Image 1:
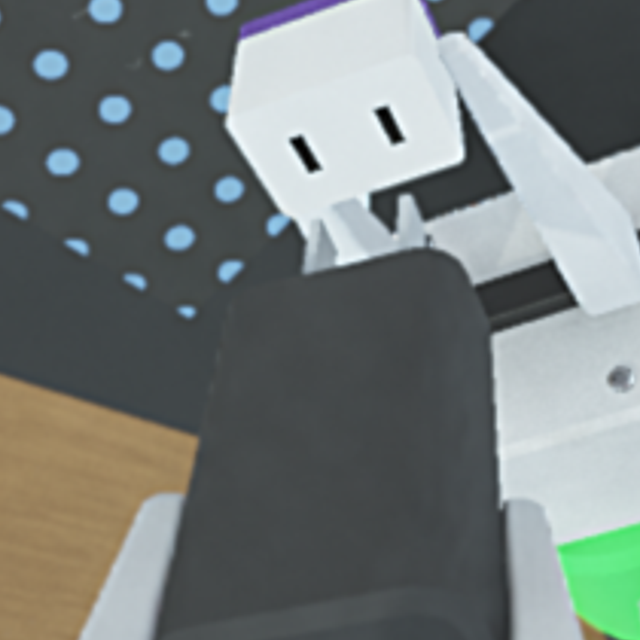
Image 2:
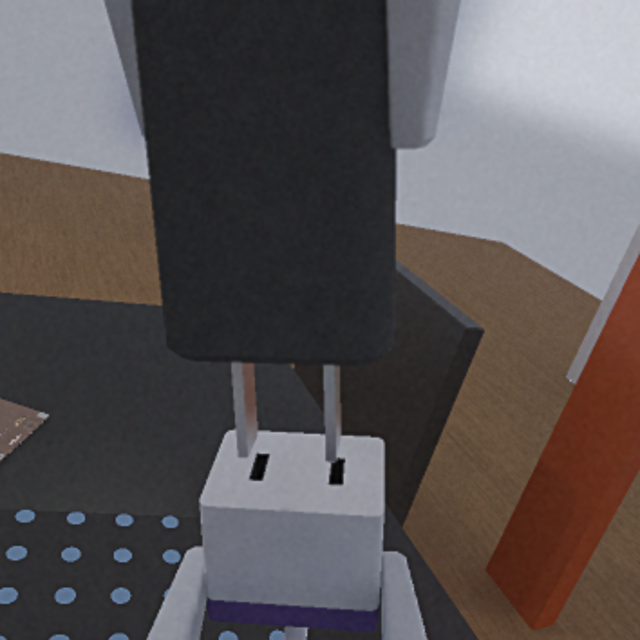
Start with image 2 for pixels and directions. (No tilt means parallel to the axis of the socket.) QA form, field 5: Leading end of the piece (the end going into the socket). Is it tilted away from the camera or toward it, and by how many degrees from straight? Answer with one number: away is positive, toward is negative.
-4°
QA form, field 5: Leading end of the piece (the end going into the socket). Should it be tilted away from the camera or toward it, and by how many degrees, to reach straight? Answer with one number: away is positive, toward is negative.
4°
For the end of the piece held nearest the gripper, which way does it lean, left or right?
left
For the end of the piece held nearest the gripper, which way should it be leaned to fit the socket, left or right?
right
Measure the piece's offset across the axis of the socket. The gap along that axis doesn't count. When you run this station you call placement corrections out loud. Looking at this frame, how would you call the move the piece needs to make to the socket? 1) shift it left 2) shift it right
2
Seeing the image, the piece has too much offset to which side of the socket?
The left
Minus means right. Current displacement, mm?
1.1 mm
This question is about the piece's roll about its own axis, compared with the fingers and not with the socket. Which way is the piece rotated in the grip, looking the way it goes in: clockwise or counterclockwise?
counterclockwise
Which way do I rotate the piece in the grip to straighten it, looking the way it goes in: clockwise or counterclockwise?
clockwise
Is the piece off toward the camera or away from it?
toward
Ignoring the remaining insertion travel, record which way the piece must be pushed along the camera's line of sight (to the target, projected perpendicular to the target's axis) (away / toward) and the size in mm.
Away, 7.5 mm
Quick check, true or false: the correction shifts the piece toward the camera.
False
